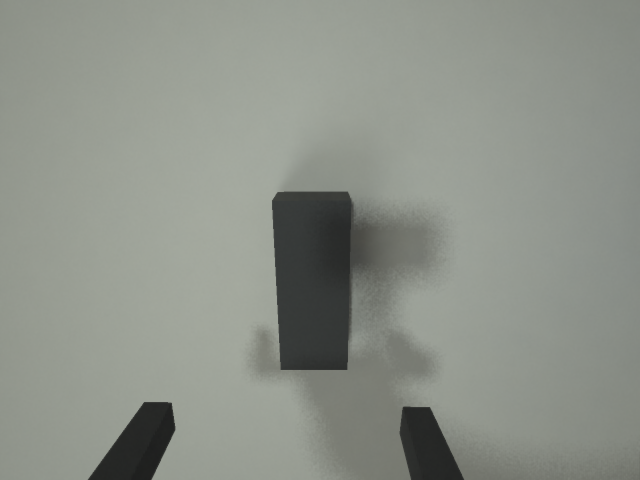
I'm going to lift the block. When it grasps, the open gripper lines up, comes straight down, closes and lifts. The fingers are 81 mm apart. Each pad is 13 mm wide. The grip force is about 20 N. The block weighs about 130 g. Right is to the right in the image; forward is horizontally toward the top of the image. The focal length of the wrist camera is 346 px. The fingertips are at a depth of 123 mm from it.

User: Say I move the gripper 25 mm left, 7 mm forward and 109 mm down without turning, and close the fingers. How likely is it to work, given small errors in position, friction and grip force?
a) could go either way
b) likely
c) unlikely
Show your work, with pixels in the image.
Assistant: Open fingertips: (202, 273) and (326, 275)
Their height above the table: 13 mm
Way in: a finger hits the block at (342, 293).
Answer: c
